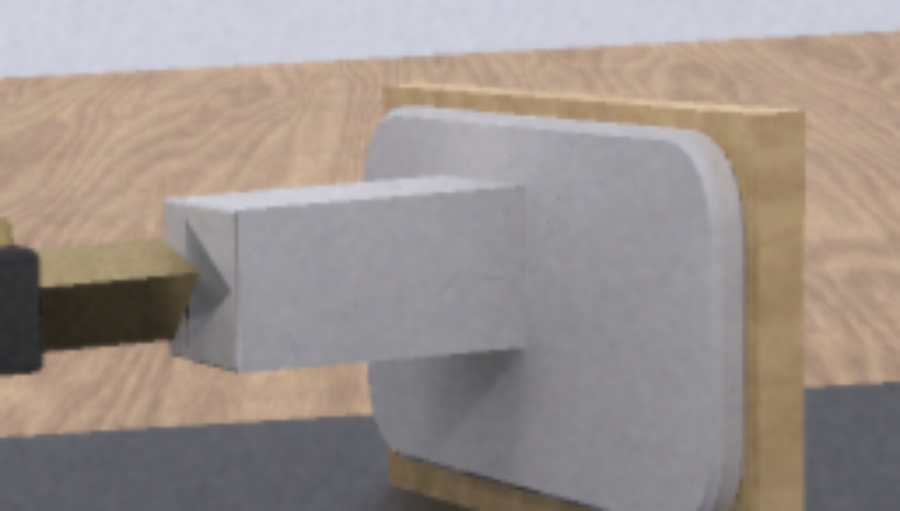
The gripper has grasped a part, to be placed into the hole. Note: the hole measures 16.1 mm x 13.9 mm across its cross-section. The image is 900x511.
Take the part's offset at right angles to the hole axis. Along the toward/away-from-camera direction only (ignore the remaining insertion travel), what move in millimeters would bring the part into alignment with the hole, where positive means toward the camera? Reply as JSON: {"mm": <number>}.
{"mm": 4.2}
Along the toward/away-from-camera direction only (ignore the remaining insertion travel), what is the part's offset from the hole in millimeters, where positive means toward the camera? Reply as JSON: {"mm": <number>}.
{"mm": -4.2}
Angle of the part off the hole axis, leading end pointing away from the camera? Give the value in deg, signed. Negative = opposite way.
0
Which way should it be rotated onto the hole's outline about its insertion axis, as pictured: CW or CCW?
CW
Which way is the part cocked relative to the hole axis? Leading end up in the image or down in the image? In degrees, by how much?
0 degrees
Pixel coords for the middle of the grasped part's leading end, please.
(177, 283)
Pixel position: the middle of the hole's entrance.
(200, 284)
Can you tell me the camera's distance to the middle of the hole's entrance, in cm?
51.9 cm
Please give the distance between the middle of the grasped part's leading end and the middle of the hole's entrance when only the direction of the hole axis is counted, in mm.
1.3 mm
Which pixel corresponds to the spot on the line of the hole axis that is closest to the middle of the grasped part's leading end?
(190, 285)
